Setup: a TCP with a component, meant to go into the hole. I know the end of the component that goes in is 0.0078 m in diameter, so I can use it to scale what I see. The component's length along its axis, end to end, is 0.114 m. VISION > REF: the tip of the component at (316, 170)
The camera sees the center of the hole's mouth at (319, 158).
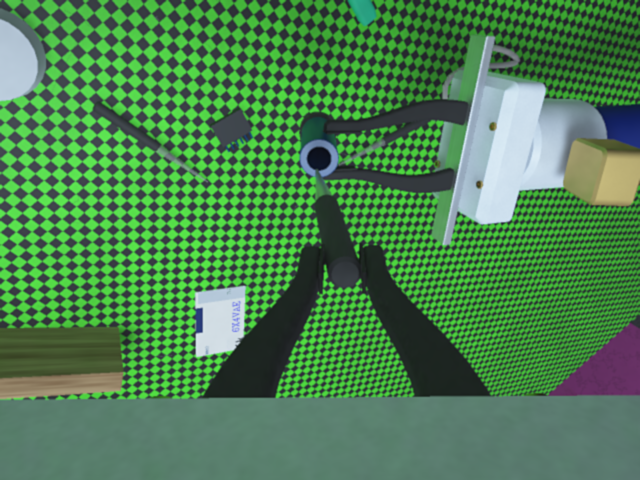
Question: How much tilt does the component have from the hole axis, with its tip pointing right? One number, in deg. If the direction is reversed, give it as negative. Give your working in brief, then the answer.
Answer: Tip at (316, 170)
50 mm back along its center line: (325, 201)
If it were straight, that would be at (317, 209)
The difference has a component of 7.6 px right
At about 2.61 px/mm, that's 7.6 / 2.61 = 2.9 mm
Its tail end leans asin(2.9 / 50) = 3° that way, so its tip points left
Answer: -3
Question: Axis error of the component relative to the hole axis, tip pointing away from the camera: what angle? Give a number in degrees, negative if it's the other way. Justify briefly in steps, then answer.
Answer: If it were straight, the component would be seen about 17° from end-on
It's seen about 14° from end-on
Its tail end leans 17 - 14 = 3° closer to the camera, so its tip points farther from the camera
Answer: +3
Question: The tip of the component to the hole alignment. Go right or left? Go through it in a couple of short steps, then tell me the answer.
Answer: Tip at (316, 170), hole at (319, 158)
Gap along the axis ≈ 15.3 mm
Pushed straight in, it lands at (316, 161)
Its miss has a component of 2.8 px left
Scale that way ≈ 1.99 px/mm
Offset = 2.8 / 1.99 = 1.4 mm
Answer: right
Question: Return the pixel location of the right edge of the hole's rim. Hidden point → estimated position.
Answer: (331, 158)
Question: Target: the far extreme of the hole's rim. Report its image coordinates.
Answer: (319, 170)
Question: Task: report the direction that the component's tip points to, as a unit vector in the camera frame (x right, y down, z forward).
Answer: [-0.07, -0.37, 0.93]
